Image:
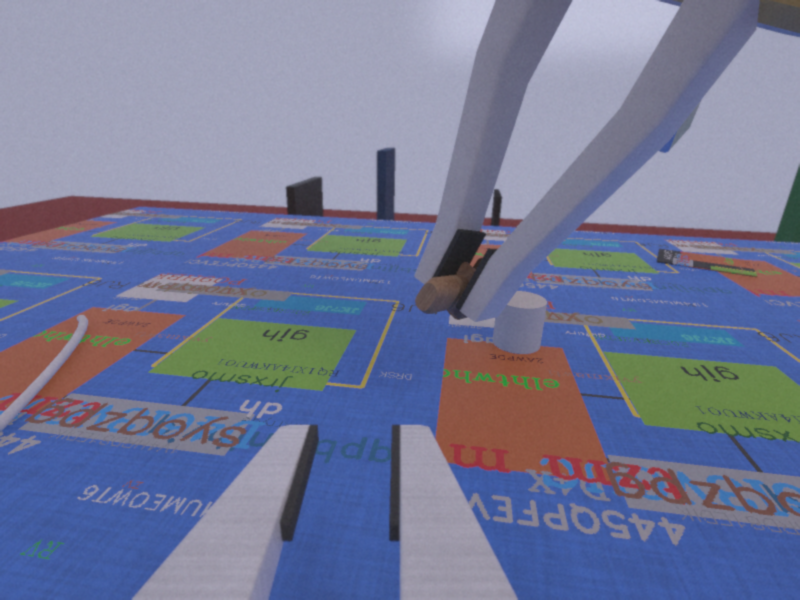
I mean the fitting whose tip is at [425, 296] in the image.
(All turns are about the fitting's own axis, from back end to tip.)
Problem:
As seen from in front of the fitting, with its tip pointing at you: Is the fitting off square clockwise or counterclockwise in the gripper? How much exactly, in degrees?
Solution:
6.4° clockwise
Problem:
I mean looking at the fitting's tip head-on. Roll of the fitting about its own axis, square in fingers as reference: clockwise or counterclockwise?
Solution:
Clockwise
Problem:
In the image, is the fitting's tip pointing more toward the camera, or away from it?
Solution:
Toward
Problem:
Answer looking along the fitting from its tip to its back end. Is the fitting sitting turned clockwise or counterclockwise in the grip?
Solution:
Clockwise
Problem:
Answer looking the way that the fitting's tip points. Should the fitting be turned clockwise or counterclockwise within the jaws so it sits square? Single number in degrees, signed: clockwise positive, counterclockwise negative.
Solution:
6.4
